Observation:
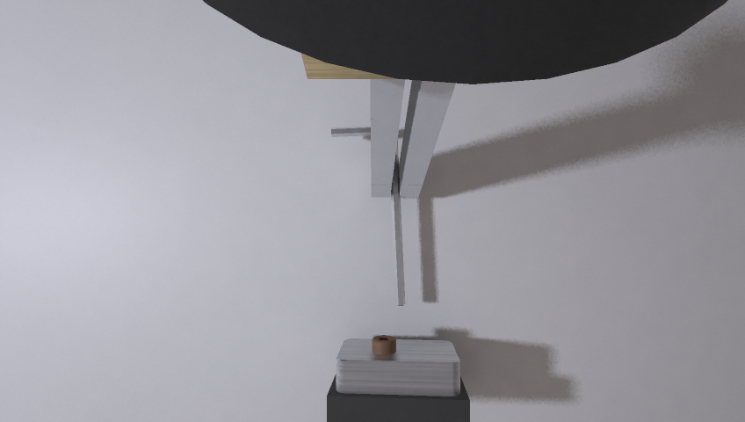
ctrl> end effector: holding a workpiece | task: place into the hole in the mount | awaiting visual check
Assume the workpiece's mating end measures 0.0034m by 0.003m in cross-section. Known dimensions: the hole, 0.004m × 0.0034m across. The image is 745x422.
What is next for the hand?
Swing the workpiece's back end 3° right, pivoting on its tip. Turn it 4° clockwise, as seen from its back end. Shift the workpiece 6 mm left and 11 mm to the near side. Then slide it straight in.
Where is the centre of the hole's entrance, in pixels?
[384, 338]
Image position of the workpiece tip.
[400, 305]
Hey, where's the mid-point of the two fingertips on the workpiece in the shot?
[394, 183]
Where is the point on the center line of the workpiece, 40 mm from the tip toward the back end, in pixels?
[395, 194]
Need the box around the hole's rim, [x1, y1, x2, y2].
[378, 336, 389, 340]
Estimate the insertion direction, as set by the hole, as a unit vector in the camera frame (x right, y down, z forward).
[0.00, 1.00, -0.02]
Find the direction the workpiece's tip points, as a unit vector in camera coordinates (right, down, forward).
[0.04, 1.00, -0.02]
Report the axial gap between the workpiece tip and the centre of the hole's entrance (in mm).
9 mm
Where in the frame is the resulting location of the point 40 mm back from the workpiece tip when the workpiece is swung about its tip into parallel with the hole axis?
[400, 194]
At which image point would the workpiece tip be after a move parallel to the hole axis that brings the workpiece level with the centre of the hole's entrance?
[400, 329]
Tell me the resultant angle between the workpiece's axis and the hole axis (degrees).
3°
